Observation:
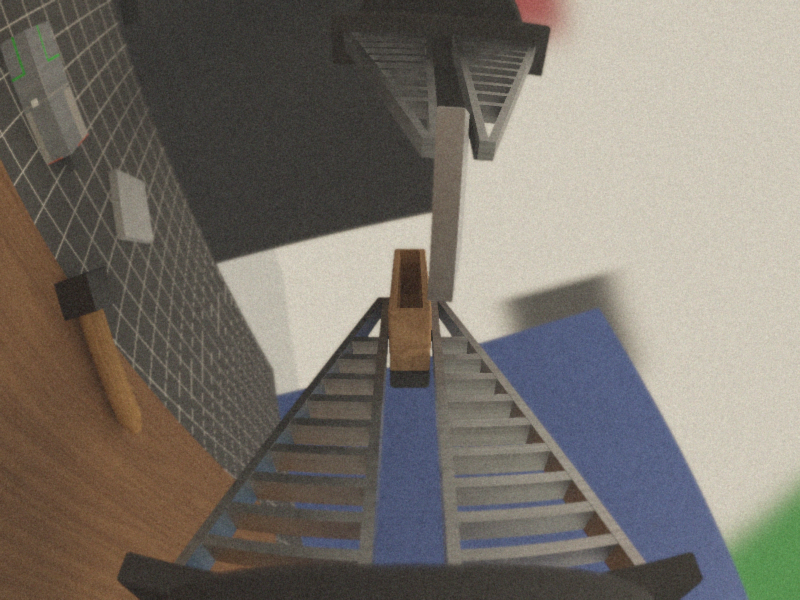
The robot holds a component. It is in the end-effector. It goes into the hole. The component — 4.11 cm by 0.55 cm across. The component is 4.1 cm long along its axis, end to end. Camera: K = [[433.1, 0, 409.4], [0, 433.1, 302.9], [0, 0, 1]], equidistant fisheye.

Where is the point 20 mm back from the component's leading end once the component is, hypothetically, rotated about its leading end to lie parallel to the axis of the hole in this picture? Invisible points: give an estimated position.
[449, 195]

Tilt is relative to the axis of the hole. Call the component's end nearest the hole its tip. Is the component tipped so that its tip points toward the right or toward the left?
Its tip points toward the left.

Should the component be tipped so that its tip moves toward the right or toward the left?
Its tip should move toward the right.

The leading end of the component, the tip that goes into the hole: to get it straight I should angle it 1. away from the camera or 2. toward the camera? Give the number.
1

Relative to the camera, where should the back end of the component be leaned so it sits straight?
Toward the camera

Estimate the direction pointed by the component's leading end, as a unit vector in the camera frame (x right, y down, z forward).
[-0.04, 0.92, 0.40]

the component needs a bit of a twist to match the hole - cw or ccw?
ccw

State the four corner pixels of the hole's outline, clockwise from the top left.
[400, 250], [419, 250], [423, 307], [396, 307]

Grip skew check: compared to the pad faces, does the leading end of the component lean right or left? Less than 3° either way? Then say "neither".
neither

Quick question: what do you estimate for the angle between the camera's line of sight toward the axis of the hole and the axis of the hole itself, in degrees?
67

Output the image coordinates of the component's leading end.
[447, 271]

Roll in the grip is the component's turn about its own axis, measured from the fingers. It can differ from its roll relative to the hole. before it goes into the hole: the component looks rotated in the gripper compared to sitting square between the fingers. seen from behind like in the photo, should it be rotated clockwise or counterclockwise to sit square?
counterclockwise

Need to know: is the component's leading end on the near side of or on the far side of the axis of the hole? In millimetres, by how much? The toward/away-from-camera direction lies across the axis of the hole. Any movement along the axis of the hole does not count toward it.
11.3 mm to the near side

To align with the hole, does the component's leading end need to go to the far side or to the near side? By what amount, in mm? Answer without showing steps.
11.3 mm to the far side

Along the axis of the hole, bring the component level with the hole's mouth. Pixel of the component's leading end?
[446, 291]

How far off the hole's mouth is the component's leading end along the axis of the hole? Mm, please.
5.9 mm

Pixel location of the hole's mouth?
[409, 274]
